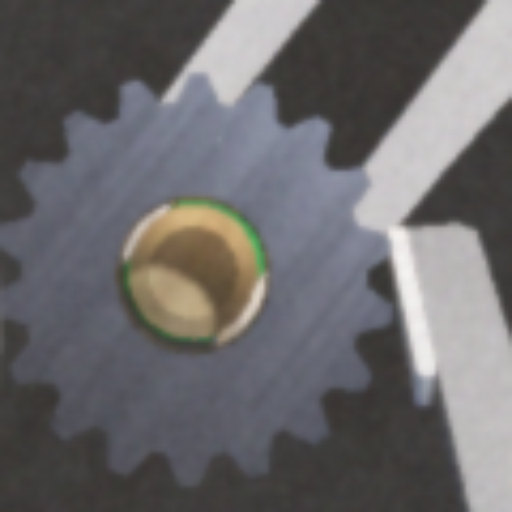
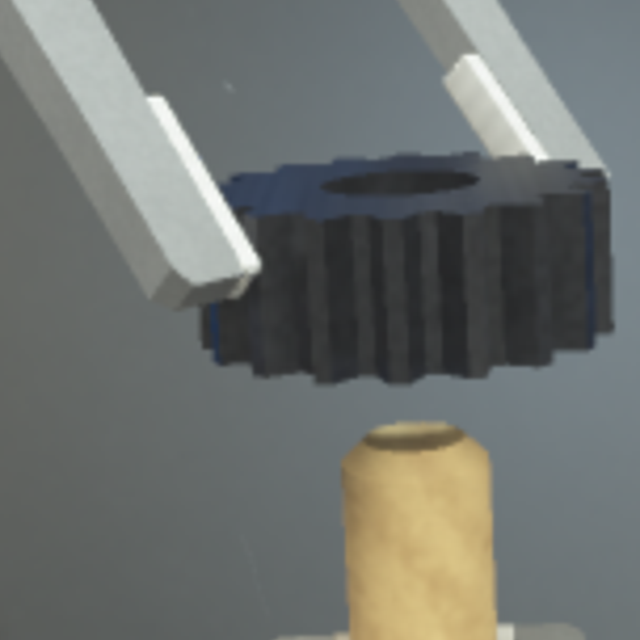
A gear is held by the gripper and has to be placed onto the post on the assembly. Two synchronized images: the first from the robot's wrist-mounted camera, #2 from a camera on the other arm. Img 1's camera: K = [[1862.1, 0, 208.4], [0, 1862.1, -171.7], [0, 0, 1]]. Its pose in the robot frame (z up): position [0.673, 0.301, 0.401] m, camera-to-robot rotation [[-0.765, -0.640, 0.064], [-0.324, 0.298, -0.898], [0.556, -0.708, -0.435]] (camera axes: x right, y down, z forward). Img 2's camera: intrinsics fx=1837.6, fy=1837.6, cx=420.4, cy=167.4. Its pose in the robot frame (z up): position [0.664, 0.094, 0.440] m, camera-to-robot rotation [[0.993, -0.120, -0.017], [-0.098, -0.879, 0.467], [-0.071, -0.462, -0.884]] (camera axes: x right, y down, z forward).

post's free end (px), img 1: (193,271)
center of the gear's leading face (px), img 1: (193,273)
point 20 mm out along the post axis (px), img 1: (193,273)
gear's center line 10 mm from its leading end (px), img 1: (193,274)
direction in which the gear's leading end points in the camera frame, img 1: [-0.01, 0.23, 0.97]
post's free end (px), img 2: (413,436)
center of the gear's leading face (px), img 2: (407,331)
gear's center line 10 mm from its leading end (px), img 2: (402,217)
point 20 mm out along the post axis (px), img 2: (402,210)
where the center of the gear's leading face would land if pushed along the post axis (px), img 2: (412,436)
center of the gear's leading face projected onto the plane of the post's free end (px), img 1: (193,273)
